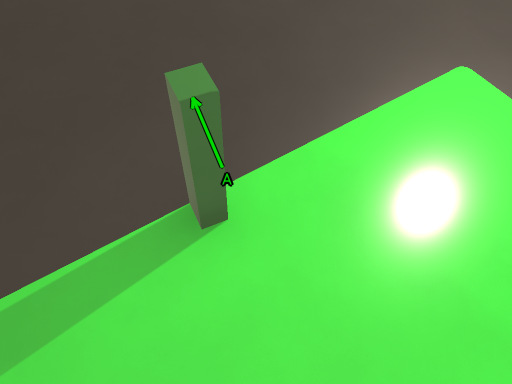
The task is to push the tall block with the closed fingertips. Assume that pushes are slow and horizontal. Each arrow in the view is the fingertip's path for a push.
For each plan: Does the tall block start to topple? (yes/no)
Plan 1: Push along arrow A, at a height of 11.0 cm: yes
